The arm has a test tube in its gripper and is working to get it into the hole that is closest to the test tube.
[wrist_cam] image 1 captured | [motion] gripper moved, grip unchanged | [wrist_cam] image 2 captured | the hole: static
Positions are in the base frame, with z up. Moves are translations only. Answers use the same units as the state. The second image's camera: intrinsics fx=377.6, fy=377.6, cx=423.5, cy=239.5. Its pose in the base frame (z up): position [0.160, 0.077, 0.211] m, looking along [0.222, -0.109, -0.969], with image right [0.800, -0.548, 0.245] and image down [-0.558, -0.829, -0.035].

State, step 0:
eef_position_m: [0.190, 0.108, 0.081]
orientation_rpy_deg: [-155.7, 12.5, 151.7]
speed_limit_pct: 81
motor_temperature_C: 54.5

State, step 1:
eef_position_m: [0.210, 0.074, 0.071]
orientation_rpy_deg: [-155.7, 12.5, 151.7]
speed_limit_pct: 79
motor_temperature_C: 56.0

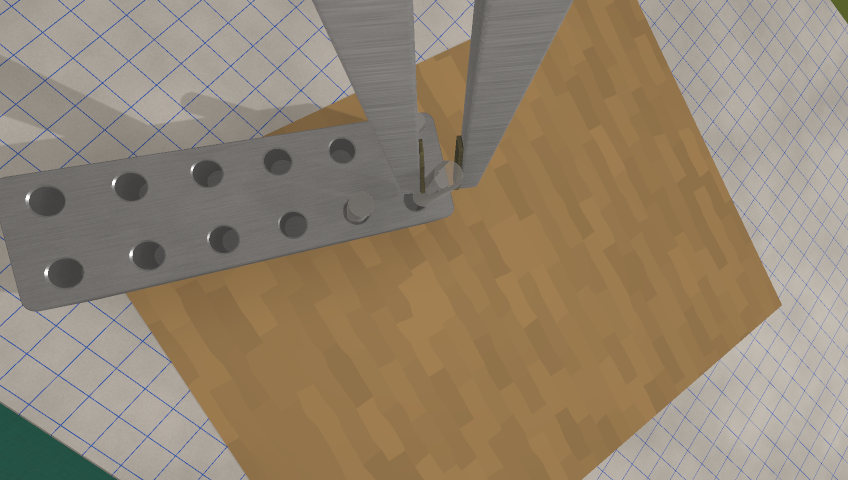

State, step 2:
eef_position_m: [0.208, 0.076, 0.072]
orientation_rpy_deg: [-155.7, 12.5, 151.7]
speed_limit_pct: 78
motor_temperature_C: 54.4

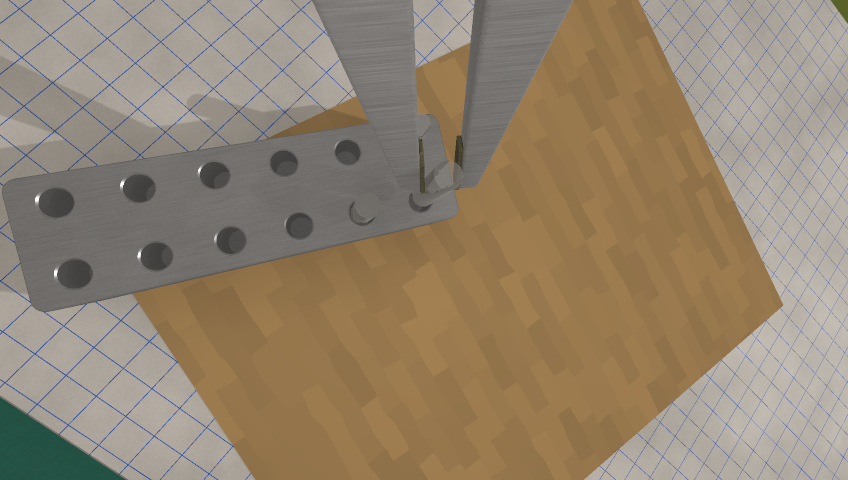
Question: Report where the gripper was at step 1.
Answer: [0.210, 0.074, 0.071]

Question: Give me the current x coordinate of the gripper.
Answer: 0.208
